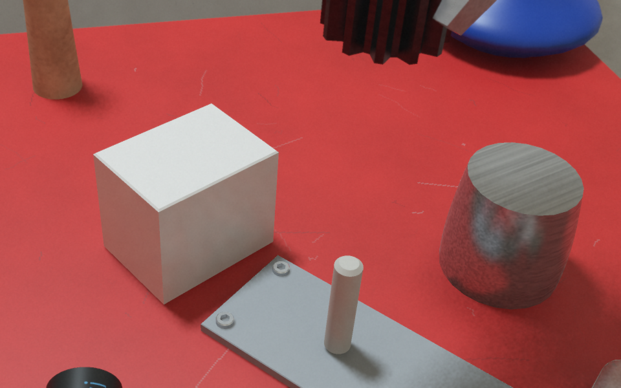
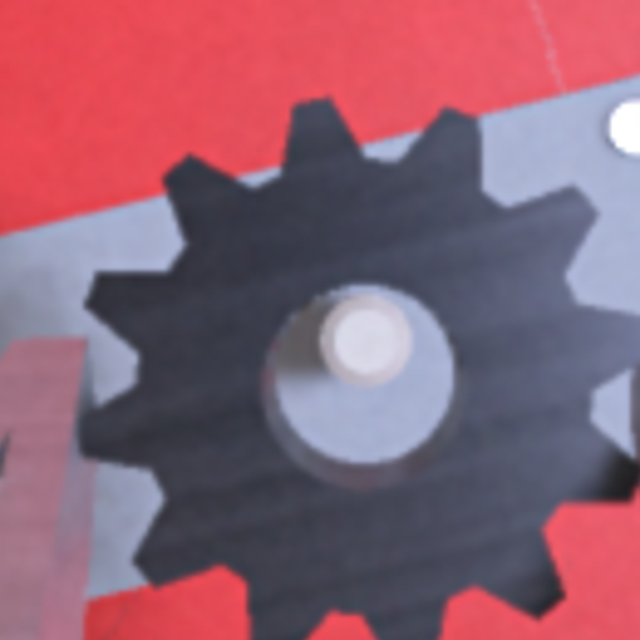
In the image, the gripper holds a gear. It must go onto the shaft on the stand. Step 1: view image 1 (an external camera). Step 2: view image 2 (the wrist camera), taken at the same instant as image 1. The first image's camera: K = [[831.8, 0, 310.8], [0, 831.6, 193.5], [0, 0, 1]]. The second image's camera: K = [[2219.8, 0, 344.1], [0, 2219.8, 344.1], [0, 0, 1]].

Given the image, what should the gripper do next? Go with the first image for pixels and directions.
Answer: It's lined up and straight, so guide it straight on.
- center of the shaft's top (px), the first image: (349, 262)
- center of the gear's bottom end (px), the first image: (384, 30)
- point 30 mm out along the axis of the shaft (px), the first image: (361, 182)
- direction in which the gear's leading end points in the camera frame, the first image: [-0.08, 0.76, 0.64]
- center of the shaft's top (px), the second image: (366, 341)
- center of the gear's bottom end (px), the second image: (364, 374)
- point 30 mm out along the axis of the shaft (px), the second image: (367, 351)
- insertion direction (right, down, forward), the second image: [0.01, -0.03, 1.00]
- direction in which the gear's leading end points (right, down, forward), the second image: [0.01, -0.03, 1.00]
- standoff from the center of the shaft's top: 75.3 mm
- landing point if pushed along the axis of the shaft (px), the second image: (362, 341)
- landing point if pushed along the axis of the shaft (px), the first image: (350, 263)
